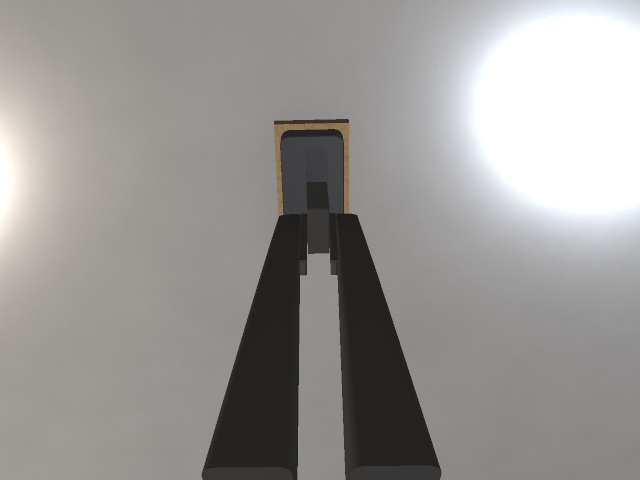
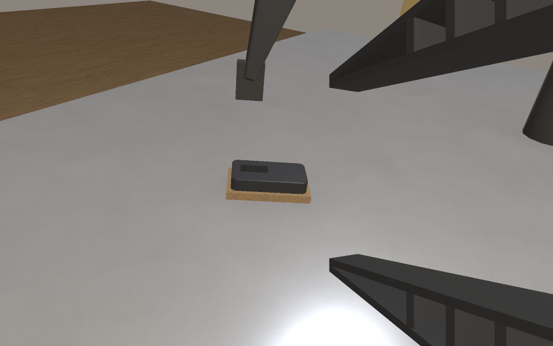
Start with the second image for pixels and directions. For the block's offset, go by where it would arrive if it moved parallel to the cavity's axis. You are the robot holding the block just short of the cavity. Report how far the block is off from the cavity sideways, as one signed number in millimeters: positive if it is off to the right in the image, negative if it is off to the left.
-6 mm
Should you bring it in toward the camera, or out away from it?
Out away from it
